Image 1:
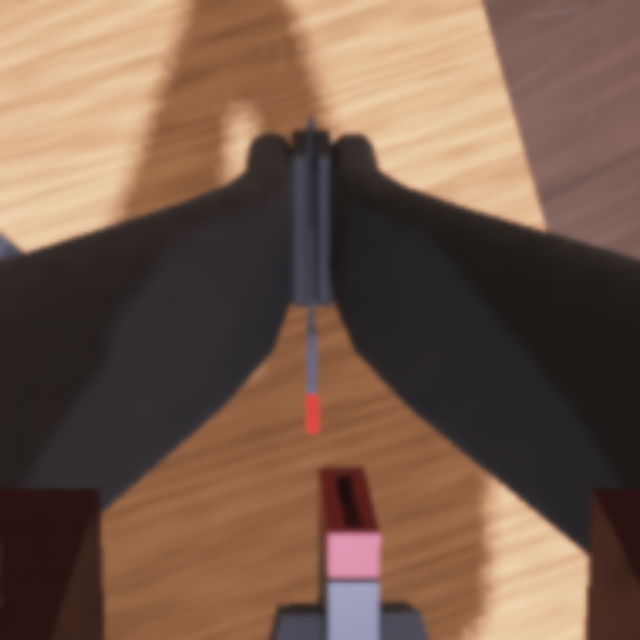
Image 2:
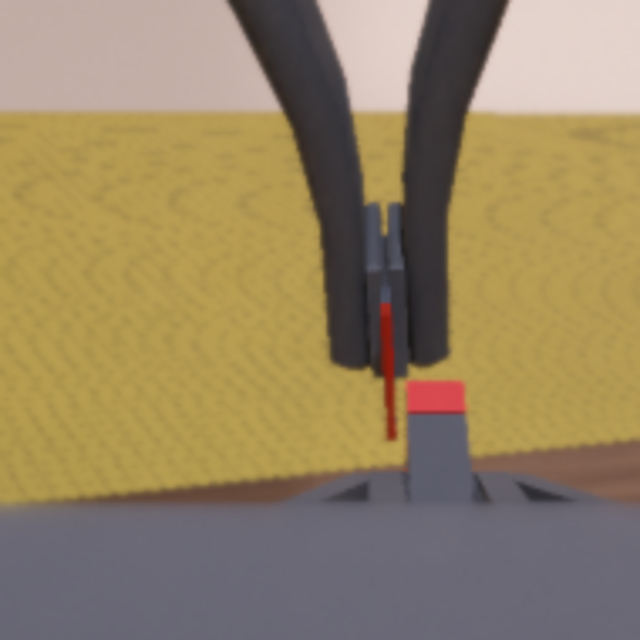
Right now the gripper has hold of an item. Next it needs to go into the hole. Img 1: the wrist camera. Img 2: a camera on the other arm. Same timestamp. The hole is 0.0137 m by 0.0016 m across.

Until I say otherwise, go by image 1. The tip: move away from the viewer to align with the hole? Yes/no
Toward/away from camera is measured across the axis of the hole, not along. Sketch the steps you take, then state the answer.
Image 1: tip at (311, 423), hole at (347, 498)
Image 2: tip at (388, 379), hole at (432, 458)
Let g be the gap along the axis, d the offset away from image 1's camera, and s the offset to the right in image 1
s ≈ -3.9 mm
In image 1 it looks 7.7 mm out along the axis: 0.91 g + 0.41 d + 0.01 s = 7.7
In image 2 it looks 8.1 mm out along the axis: 0.58 g - 0.82 d + 0.01 s = 8.1
Solving: g = 9.8 mm, d = -3.0 mm
=> Yes
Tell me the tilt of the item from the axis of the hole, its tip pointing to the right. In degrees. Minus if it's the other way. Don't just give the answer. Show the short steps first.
Tip at (311, 423)
30 mm back along its center line: (310, 138)
If it were straight, that would be at (312, 142)
The difference has a component of 2.5 px to the left
At about 9.75 px/mm, that's 2.5 / 9.75 = 0.3 mm
Its rear end leans asin(0.3 / 30) = 1° that way, so its tip points to the right
=> +1
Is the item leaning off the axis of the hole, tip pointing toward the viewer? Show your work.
If it were straight, the item would be seen about 69° from end-on
It's seen about 81° from end-on
Its rear end leans 81 - 69 = 12° away from the viewer, so its tip points toward the viewer
=> Yes
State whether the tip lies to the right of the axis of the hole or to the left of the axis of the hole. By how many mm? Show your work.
Tip at (311, 423), hole at (347, 498)
Gap along the axis ≈ 9.8 mm
Pushed straight in, it lands at (311, 509)
Its miss has a component of 36.1 px to the left
Scale that way ≈ 9.26 px/mm
Offset = 36.1 / 9.26 = 3.9 mm
=> 3.9 mm left
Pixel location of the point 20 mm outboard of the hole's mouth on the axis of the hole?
(349, 323)
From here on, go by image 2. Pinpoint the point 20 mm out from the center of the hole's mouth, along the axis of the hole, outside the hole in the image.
(426, 348)
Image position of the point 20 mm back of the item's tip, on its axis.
(388, 318)
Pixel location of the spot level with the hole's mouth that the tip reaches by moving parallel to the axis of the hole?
(389, 435)
